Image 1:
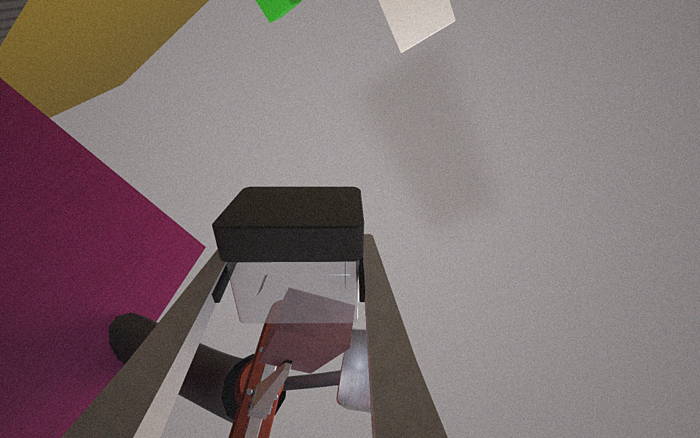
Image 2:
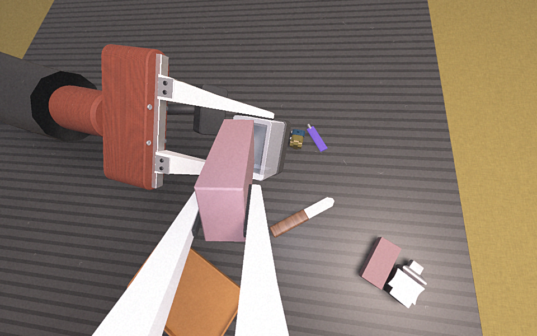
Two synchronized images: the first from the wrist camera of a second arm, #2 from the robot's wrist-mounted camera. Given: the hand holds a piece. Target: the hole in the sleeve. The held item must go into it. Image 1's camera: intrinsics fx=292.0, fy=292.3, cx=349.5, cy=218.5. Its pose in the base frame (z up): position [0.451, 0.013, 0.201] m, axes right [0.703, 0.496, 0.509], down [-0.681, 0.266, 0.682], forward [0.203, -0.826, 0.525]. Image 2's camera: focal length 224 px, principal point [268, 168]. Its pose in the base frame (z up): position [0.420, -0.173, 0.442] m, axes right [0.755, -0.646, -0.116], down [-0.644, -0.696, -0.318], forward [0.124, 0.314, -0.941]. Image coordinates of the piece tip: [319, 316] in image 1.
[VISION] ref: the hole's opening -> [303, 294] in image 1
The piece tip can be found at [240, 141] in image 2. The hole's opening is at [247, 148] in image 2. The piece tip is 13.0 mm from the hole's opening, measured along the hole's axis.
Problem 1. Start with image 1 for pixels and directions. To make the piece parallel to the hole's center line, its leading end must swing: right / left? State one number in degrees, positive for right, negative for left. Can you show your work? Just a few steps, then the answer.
Leading end at [319, 316]
50 mm back along its center line: [297, 342]
If it were straight, that would be at [323, 384]
The difference has a component of 23.6 px left
At about 1.79 px/mm, that's 23.6 / 1.79 = 13.2 mm
Its rear end leans asin(13.2 / 50) = 15° that way, so its leading end points right
Answer: -15
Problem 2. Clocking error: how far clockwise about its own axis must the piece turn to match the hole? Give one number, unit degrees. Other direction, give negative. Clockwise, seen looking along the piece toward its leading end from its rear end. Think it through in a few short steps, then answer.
Across its leading end, its midline runs from [284, 307] to [351, 325]
Matched to the hole, that would run from [284, 309] to [352, 322]
So it's rolled about 4° counterclockwise
Answer: 4
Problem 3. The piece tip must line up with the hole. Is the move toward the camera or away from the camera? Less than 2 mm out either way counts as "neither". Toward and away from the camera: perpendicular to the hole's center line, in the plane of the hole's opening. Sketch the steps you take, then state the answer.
Image 1: leading end at [319, 316], hole at [303, 294]
Image 2: leading end at [240, 141], hole at [247, 148]
Let g be the gap along the axis, d the offset away from image 1's camera, and s the offset to the right in image 1
s ≈ 6.2 mm
In image 1 it looks 10.8 mm out along the axis: 0.75 g - 0.66 d + 0.02 s = 10.8
In image 2 it looks -6.0 mm across the axis (down is positive): 0.5 d - 0.87 s = -6.0
Solving: g = 13.2 mm, d = -1.2 mm
Answer: neither
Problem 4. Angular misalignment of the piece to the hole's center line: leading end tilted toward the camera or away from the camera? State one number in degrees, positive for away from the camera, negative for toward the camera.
-29
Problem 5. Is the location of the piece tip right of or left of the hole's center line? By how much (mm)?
6.2 mm right
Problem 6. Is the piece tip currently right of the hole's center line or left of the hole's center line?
Right
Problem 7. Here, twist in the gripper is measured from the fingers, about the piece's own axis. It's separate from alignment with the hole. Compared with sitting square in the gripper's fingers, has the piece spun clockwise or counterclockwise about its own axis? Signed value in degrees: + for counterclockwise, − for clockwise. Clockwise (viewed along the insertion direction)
0
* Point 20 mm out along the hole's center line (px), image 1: [306, 326]
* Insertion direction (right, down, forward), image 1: [0.00, -0.89, -0.46]
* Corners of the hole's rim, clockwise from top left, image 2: [238, 122], [264, 127], [257, 174], [232, 167]
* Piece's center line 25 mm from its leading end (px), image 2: [236, 159]
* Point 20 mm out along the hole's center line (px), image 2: [234, 150]
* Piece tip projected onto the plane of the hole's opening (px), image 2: [248, 140]
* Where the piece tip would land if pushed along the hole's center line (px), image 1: [317, 294]
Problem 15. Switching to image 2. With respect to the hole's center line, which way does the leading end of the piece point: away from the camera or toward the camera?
Away
